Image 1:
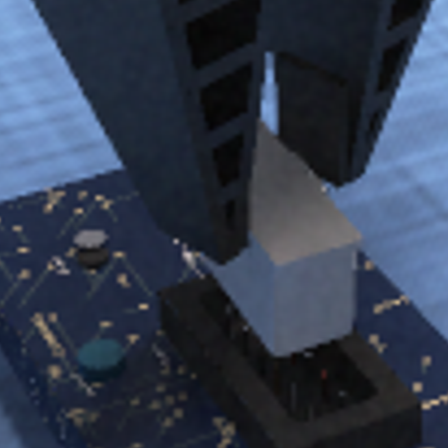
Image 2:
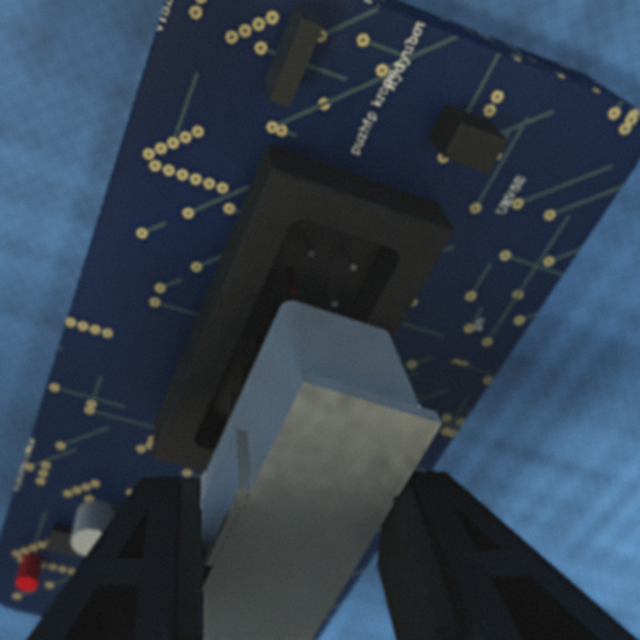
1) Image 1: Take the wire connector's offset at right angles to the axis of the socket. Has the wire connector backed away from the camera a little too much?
Yes
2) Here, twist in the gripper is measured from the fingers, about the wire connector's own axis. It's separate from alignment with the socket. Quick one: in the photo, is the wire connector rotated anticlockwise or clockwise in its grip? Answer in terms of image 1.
It's rotated clockwise in its grip.
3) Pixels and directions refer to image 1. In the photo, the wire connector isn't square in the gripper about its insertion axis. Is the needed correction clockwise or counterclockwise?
Counterclockwise
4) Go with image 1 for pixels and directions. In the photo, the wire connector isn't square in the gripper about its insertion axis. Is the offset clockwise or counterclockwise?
Clockwise
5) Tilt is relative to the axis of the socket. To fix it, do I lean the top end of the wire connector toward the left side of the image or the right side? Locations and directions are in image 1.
Left side
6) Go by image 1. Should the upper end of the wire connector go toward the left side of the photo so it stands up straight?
Yes
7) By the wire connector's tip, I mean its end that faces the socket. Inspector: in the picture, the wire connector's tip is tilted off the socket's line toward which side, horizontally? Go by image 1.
Left
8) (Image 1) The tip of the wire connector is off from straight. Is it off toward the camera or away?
away
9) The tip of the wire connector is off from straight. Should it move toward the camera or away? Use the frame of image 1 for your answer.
toward
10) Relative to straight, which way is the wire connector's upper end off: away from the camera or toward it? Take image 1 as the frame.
Its upper end is off toward the camera.
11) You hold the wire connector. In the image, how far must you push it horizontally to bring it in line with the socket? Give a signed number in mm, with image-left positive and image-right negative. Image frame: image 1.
-3.1 mm
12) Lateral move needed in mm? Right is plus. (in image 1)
3.1 mm
